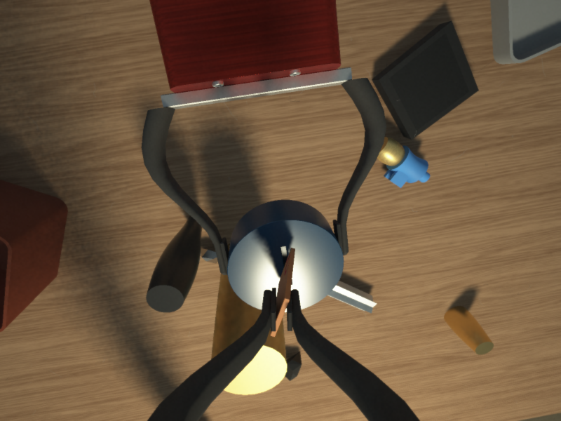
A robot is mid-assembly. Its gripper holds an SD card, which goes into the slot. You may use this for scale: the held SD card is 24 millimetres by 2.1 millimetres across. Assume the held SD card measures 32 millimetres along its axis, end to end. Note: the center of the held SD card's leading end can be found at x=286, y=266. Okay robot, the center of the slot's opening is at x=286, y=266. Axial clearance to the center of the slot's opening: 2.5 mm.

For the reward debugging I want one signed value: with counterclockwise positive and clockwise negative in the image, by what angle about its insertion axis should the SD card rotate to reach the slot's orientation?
22.0°
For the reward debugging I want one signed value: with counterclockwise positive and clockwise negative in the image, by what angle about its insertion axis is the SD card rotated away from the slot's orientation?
-22.0°
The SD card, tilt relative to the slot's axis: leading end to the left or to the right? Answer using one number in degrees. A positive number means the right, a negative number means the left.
12.1
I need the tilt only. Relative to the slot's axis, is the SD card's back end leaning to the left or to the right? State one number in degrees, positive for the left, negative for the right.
12.1
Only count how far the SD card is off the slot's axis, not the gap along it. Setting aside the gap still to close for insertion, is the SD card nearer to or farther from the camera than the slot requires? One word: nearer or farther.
nearer
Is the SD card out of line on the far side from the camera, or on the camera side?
On the camera side, 2 mm.
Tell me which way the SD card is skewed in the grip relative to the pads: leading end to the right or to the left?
right
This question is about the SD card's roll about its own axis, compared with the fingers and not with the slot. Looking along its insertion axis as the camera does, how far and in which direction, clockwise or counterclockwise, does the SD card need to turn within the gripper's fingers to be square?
It needs to turn 15.2° counterclockwise in the fingers.
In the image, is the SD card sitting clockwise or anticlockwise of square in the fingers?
clockwise
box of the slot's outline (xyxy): [280, 246, 291, 284]
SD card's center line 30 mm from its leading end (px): x=280, y=314
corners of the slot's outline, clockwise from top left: x=280, y=247, x=286, y=246, x=291, y=284, x=286, y=284
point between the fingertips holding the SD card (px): x=281, y=295
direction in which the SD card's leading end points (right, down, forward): [0.11, -0.49, 0.87]
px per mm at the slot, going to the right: 1.9
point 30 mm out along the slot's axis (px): x=295, y=312
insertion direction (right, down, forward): [-0.10, -0.46, 0.88]
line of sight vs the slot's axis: 39.7°
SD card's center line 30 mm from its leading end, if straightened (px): x=295, y=313
